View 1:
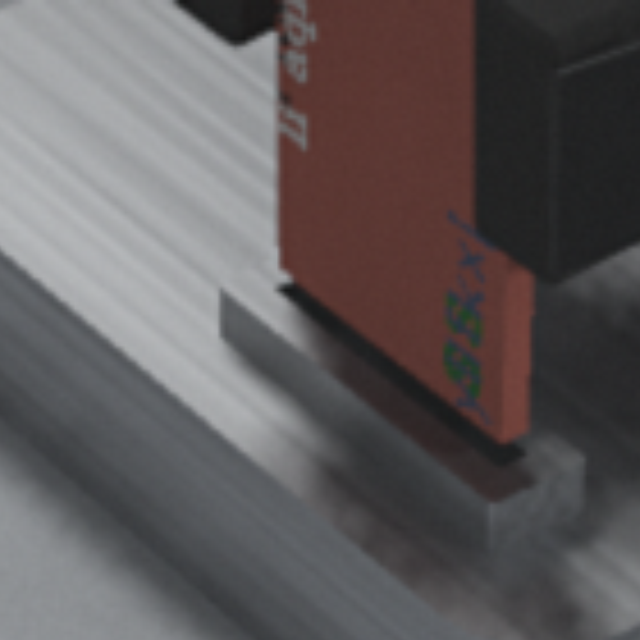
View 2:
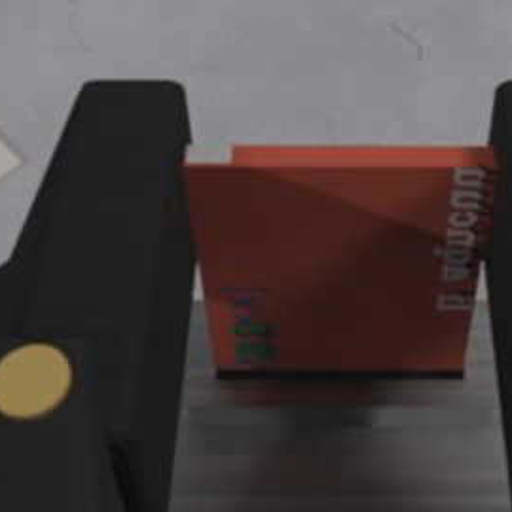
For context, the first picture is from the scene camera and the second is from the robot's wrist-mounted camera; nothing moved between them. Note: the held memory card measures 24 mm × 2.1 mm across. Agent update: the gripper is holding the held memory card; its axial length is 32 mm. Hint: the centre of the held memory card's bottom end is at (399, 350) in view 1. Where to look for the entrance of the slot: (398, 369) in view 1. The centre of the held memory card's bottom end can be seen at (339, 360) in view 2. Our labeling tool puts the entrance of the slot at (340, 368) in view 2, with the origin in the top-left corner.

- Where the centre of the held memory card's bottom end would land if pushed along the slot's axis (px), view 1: (399, 370)

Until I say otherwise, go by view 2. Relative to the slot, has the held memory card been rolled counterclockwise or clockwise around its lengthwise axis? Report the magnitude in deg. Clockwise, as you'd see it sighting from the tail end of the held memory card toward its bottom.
0°

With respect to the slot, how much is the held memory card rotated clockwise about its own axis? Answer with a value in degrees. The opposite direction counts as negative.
0

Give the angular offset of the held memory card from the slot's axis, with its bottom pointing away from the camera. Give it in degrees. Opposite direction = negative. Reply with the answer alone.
-1
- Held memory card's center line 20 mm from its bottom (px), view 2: (339, 243)
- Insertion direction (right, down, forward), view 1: [-0.01, 0.71, 0.71]
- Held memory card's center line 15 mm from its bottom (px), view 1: (402, 157)
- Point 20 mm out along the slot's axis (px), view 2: (340, 256)
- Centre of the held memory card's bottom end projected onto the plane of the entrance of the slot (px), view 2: (339, 368)

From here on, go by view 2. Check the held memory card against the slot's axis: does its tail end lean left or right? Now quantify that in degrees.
0°
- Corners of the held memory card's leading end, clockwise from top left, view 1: (277, 270), (303, 258), (526, 433), (501, 446)
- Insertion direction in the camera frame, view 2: [0.00, 0.70, 0.71]

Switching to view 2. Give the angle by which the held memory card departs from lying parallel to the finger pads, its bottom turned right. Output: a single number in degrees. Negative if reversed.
0
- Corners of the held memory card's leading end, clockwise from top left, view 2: (216, 350), (461, 350), (463, 370), (214, 370)

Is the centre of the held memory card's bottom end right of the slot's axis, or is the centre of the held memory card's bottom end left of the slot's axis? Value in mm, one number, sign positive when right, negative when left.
0

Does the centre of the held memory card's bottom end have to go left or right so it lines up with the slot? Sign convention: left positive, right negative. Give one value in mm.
0
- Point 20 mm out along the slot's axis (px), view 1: (405, 110)
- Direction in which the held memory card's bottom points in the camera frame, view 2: [0.00, 0.71, 0.71]

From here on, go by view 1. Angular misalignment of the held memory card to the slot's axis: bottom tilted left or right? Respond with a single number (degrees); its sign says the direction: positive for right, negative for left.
+1
